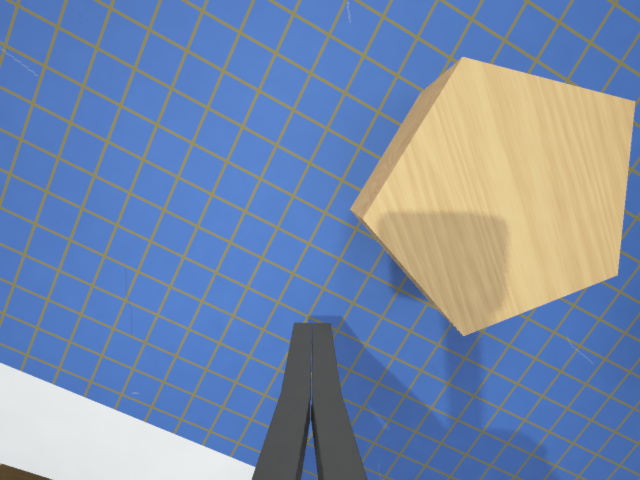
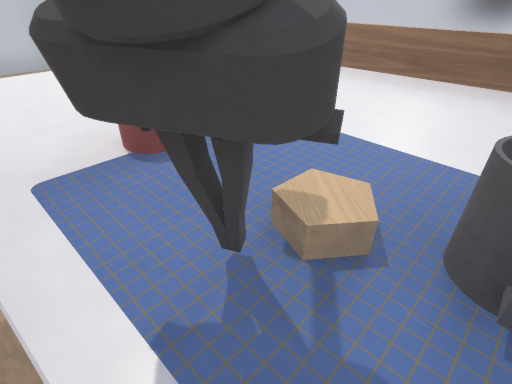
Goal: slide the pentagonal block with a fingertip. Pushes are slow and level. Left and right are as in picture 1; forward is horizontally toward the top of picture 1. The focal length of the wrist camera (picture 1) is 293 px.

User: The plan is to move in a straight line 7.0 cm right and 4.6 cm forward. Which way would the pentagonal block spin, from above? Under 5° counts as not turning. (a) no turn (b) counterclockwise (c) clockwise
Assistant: b

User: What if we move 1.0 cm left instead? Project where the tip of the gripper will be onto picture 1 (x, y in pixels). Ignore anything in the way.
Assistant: [286, 336]

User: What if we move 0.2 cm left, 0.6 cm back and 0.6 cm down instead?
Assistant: [306, 343]
